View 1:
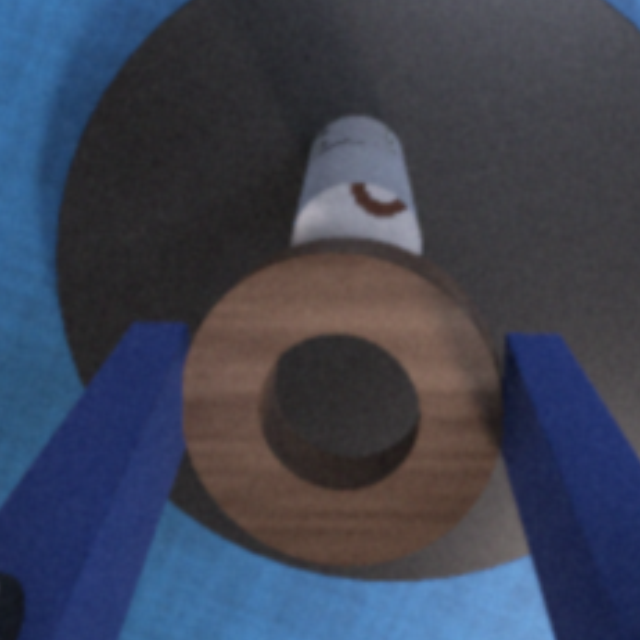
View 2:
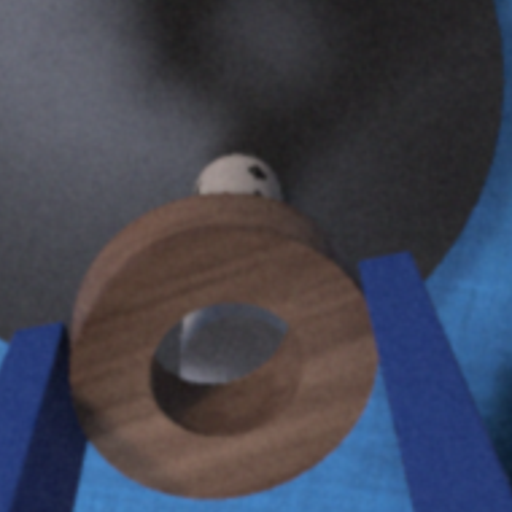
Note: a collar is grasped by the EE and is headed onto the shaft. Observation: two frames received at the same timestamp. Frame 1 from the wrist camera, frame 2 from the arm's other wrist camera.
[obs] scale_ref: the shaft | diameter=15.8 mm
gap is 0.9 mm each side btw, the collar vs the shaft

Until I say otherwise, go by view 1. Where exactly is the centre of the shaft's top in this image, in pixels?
(356, 245)
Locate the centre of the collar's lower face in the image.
(349, 384)
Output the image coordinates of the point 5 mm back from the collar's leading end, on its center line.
(343, 398)
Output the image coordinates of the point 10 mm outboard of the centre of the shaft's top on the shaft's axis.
(356, 270)
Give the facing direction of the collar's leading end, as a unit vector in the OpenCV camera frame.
[0.13, -0.15, 0.98]
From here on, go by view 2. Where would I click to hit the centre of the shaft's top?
(238, 368)
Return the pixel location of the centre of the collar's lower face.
(217, 321)
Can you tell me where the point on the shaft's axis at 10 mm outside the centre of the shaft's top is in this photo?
(238, 417)
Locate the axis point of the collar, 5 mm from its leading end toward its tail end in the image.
(222, 346)
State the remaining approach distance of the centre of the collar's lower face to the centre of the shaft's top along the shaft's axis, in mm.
10.3 mm
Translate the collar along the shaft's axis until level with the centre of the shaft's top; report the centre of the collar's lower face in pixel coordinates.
(218, 277)
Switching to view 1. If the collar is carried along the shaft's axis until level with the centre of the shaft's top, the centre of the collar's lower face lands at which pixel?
(350, 351)
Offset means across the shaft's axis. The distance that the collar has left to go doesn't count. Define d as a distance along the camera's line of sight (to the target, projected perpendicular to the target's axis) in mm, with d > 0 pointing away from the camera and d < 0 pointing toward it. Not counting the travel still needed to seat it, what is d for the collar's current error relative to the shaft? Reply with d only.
13.7
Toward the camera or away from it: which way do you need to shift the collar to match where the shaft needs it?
Toward
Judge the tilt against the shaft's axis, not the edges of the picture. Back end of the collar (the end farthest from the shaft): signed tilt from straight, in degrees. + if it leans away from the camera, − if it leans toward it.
-4°
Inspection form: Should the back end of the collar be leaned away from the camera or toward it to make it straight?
The back end should be leaned 4° away from the camera.
